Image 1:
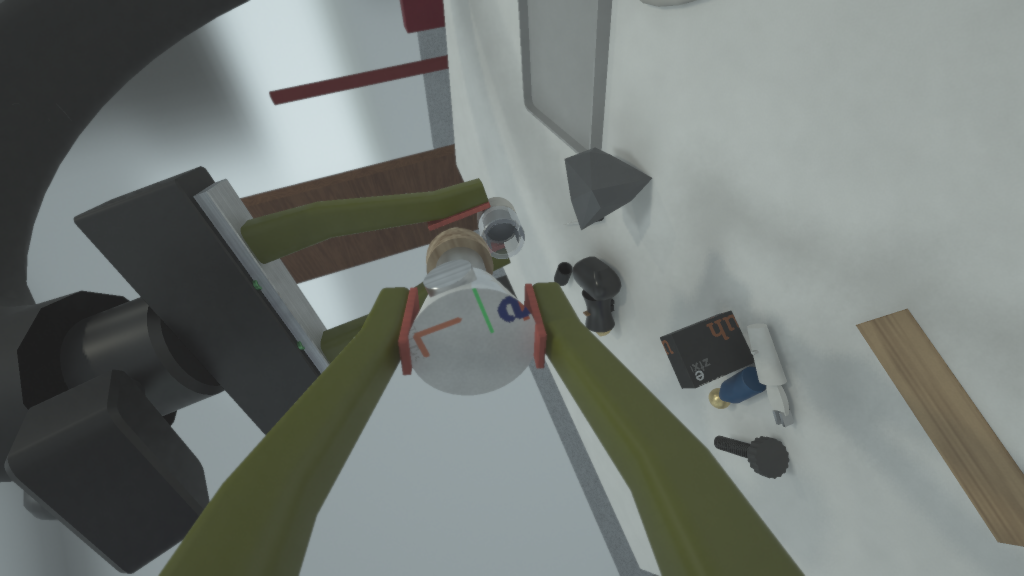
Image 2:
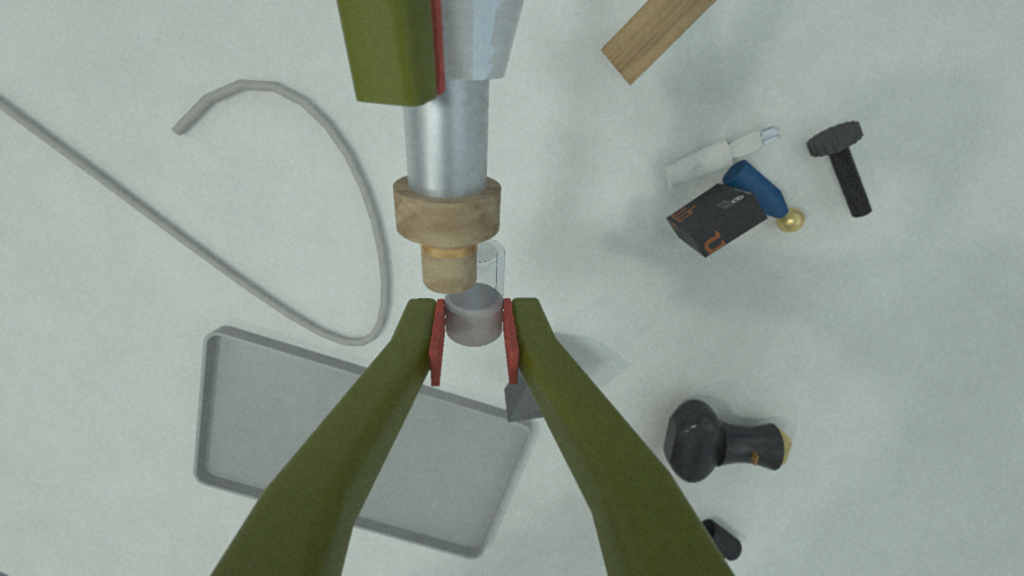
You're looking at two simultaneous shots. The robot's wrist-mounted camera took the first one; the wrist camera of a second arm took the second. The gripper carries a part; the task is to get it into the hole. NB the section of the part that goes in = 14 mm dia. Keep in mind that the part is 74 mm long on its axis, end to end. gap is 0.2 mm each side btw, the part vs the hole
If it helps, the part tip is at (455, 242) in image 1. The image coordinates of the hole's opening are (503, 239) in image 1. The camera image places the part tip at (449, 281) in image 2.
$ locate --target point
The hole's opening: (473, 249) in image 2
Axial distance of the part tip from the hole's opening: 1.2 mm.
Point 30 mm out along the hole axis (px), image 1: (512, 270)
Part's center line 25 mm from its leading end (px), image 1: (460, 268)
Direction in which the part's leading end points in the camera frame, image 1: [-0.18, -0.48, 0.86]
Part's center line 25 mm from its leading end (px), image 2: (448, 187)
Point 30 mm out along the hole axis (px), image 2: (473, 149)
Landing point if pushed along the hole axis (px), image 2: (450, 284)
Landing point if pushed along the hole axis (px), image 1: (455, 241)

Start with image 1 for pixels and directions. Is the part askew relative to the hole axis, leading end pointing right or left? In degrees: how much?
3° left

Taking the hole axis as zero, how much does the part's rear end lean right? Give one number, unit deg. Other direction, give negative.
+3

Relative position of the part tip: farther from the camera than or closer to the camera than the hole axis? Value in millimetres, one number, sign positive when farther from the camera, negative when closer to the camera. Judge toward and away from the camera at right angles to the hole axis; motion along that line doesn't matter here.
-3

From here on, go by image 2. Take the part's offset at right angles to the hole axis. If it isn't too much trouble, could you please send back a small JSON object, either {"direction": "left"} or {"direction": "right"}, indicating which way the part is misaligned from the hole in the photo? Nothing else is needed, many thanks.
{"direction": "left"}
